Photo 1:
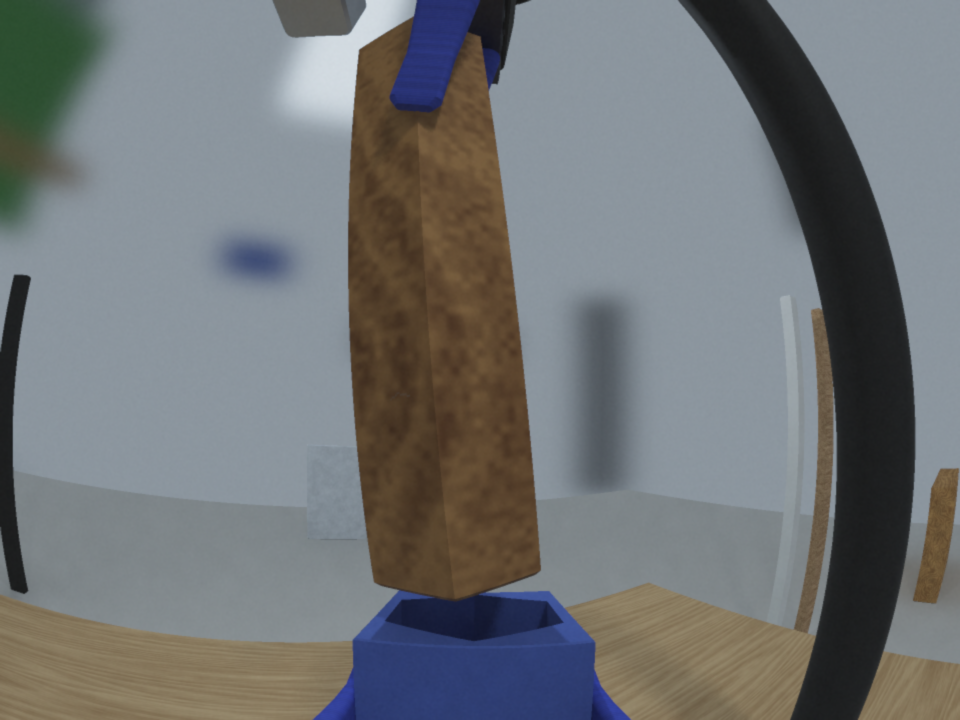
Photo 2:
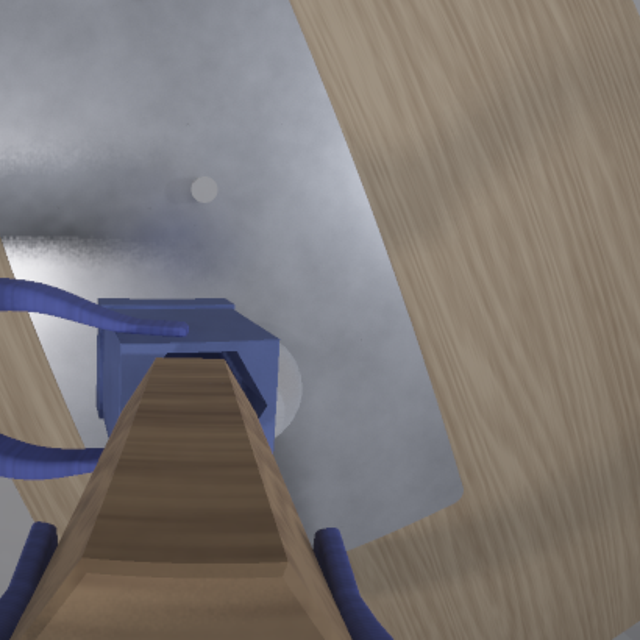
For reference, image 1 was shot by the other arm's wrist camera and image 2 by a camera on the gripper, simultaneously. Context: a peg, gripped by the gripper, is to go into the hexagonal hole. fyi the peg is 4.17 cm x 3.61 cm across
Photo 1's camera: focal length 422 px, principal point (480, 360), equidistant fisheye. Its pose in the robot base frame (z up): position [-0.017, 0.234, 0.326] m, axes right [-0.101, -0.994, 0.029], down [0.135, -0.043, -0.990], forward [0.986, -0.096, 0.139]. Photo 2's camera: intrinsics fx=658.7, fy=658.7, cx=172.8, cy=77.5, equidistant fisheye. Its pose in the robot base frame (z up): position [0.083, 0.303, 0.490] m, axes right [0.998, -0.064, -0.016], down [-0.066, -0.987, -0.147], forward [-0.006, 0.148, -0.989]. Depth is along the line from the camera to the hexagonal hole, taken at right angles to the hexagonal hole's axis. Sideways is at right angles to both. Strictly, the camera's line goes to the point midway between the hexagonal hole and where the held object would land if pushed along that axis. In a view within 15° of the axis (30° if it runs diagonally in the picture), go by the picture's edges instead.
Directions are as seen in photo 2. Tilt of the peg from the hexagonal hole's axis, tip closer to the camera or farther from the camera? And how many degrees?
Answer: 11.7 degrees farther
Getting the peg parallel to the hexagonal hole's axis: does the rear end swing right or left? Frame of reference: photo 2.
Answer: right
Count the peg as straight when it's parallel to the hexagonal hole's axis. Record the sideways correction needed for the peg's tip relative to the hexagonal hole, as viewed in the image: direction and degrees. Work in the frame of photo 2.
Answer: Left, 7.2°
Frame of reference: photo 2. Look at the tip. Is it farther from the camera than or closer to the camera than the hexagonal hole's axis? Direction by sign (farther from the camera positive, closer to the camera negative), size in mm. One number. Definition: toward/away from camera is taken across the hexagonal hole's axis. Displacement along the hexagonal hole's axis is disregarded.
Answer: -6.8
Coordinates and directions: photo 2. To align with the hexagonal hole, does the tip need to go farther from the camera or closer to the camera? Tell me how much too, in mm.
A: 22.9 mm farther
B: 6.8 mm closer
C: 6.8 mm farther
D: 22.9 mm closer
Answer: C
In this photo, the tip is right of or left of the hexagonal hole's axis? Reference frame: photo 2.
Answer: left
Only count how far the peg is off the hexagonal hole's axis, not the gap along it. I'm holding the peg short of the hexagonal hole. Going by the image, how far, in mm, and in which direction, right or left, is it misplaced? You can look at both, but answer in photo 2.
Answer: 3.6 mm, left
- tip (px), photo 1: (458, 567)
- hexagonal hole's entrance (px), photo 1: (474, 612)
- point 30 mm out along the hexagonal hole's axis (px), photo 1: (475, 499)
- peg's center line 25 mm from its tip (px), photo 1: (447, 465)
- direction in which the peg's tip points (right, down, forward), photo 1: [0.09, 0.99, -0.12]
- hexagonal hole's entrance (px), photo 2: (200, 409)
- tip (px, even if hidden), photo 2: (188, 412)
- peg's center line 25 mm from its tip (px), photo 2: (188, 433)
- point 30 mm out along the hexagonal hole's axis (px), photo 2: (223, 441)
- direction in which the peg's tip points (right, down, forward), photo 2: [0.03, 0.27, 0.96]
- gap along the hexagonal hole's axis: 13.3 mm
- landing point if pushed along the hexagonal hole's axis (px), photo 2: (180, 400)
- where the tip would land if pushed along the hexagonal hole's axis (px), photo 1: (458, 619)
